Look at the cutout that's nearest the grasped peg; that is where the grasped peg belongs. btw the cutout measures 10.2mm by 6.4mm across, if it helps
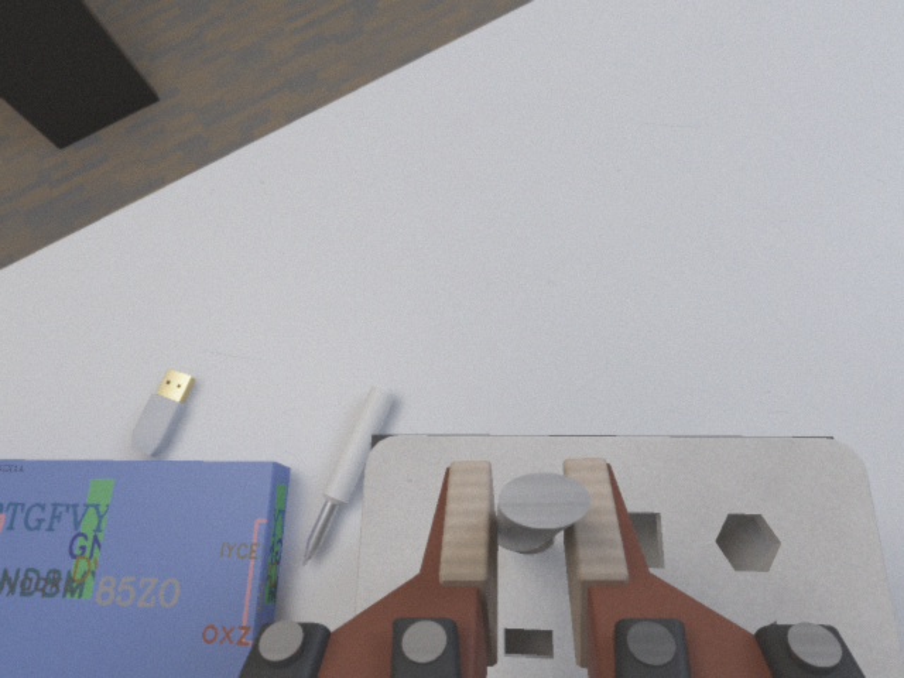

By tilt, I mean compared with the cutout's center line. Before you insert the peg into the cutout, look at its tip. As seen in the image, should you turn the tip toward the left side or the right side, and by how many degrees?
The right side, 4 degrees
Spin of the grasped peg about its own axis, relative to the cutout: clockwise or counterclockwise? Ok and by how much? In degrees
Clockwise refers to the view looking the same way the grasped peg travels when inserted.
Counterclockwise, 2°
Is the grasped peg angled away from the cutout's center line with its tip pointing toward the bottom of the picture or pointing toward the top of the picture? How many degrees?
Down, 1°
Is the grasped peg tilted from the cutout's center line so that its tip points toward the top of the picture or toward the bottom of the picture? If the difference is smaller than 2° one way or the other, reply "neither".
neither
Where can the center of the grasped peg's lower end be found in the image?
(519,535)
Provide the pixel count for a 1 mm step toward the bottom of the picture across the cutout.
5.5
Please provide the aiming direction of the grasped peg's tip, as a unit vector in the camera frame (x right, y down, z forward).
[0.06, 0.36, 0.93]
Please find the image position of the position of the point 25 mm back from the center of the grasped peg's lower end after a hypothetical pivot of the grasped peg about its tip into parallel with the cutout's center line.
(516,527)
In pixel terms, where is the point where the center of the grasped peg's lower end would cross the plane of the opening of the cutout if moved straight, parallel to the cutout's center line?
(520,537)
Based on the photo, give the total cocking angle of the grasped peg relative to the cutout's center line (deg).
4°
